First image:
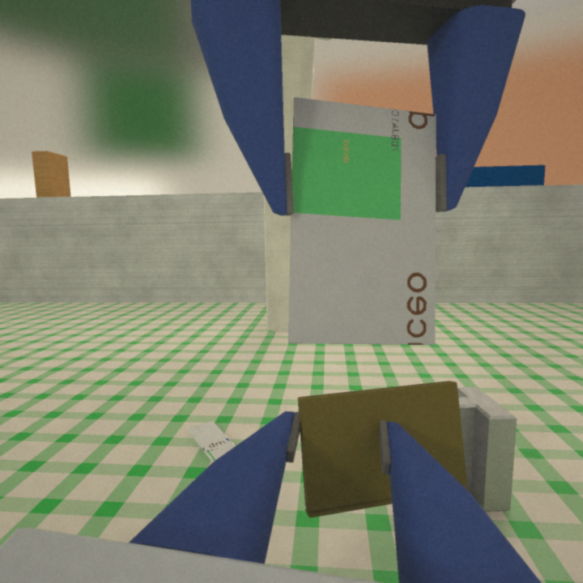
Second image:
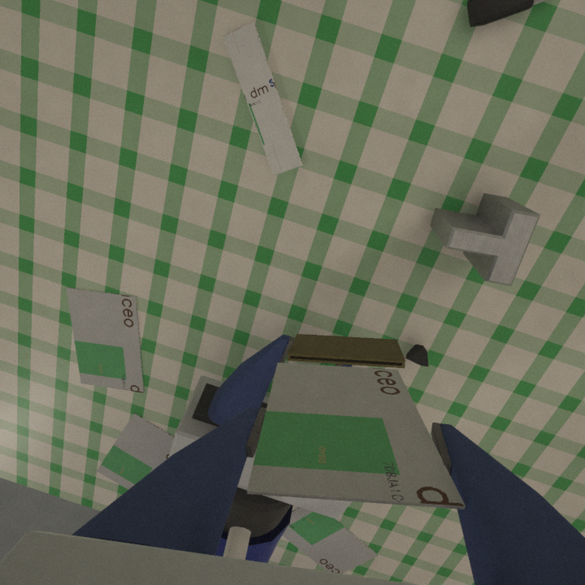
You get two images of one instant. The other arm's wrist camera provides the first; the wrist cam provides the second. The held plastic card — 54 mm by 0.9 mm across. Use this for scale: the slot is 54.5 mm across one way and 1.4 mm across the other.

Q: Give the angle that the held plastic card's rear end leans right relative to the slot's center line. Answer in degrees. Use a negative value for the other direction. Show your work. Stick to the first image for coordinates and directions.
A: Tip at (363, 344)
50 mm back along its center line: (365, 204)
If it were straight, that would be at (352, 205)
The difference has a component of 13.7 px right
At about 2.82 px/mm, that's 13.7 / 2.82 = 4.9 mm
Its rear end leans asin(4.9 / 50) = 6° that way, so its tip points left
Answer: 6

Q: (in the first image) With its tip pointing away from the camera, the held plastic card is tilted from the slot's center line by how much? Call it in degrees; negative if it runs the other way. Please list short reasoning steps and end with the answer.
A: If it were straight, the held plastic card would be seen about 87° from end-on
It's seen about 86° from end-on
Its rear end leans 87 - 86 = 1° towards the camera, so its tip points away from the camera
Answer: 1

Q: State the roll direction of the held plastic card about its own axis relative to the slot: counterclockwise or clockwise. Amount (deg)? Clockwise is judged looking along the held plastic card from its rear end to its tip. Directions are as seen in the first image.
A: clockwise, 1°
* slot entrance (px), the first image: (379, 389)
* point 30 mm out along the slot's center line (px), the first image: (371, 302)
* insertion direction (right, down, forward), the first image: [0.07, 0.99, -0.08]
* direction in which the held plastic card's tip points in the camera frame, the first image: [-0.02, 1.00, -0.05]
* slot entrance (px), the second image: (345, 360)
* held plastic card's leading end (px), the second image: (336, 366)
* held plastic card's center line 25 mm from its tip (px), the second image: (340, 391)
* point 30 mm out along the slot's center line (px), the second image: (344, 383)
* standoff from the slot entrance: 15.6 mm
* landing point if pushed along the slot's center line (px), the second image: (338, 356)
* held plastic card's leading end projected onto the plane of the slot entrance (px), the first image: (367, 389)

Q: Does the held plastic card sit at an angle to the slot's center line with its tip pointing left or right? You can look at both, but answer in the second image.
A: left

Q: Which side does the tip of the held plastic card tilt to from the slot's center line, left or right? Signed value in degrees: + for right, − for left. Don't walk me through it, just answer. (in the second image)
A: -5
